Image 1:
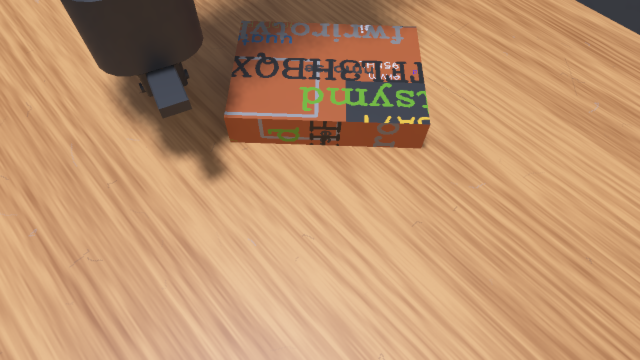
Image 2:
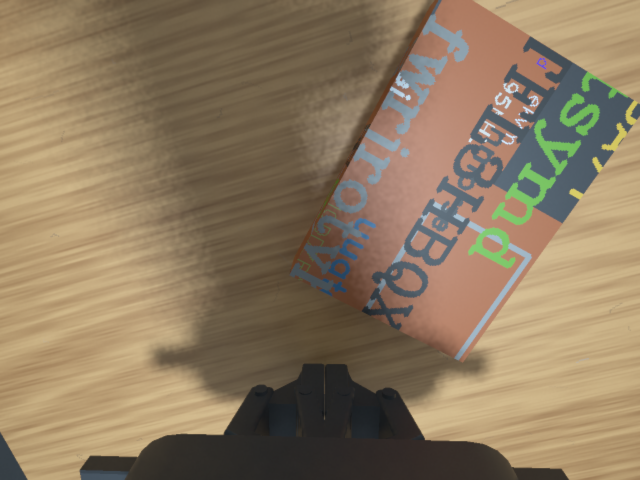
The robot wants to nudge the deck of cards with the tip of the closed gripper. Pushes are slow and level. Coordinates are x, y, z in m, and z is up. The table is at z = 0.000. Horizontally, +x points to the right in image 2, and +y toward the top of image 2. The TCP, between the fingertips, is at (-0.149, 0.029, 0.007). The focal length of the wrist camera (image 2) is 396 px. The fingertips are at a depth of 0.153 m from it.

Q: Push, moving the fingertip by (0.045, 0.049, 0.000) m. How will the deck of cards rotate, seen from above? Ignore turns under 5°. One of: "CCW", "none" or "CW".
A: CCW

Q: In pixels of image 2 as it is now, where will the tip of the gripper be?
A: (452, 264)

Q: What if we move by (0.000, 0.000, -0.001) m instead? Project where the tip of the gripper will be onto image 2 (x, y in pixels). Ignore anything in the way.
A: (324, 382)
